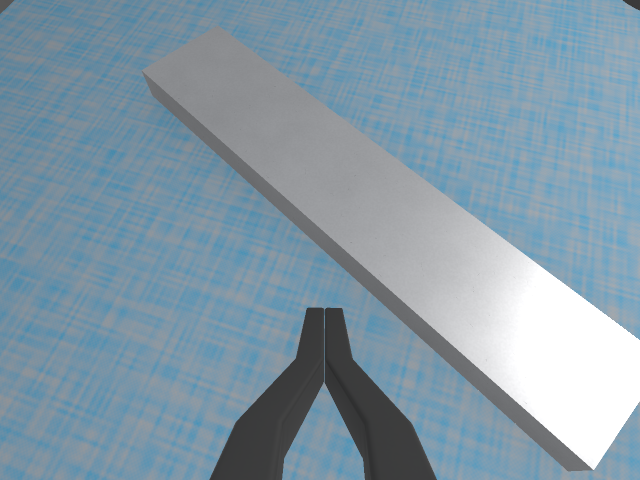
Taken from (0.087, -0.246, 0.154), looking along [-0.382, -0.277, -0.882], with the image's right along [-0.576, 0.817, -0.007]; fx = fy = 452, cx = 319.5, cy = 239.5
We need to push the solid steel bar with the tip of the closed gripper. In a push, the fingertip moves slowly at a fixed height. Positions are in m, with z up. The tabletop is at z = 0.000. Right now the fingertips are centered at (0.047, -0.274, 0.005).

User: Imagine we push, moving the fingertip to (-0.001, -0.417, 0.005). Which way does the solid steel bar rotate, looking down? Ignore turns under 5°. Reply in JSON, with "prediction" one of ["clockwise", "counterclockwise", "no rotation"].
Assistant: {"prediction": "no rotation"}
